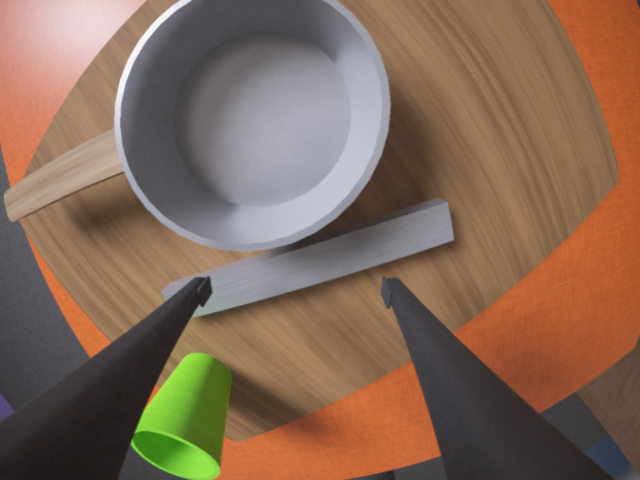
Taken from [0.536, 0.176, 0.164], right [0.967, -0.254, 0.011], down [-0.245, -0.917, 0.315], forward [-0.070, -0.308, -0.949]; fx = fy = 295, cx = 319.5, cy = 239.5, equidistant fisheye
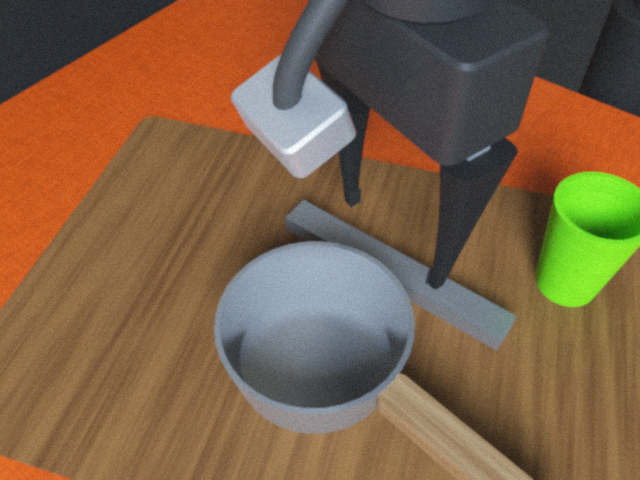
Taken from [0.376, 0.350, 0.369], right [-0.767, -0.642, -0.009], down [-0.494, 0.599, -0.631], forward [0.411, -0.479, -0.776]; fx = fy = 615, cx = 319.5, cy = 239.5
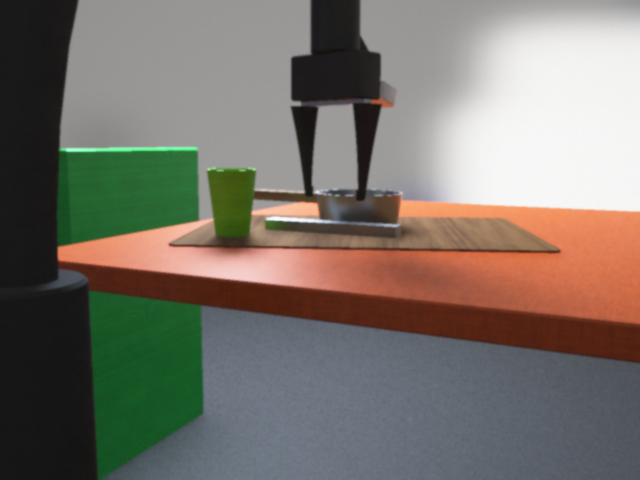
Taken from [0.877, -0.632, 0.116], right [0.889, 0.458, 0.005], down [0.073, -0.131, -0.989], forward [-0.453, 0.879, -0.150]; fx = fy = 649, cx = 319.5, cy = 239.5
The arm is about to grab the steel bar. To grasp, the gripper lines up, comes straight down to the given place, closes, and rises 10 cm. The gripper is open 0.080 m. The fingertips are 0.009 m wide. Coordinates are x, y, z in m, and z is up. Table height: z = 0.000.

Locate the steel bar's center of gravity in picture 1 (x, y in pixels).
[299, 264]

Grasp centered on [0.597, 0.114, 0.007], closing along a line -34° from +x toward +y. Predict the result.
It slips out as the fingers close.
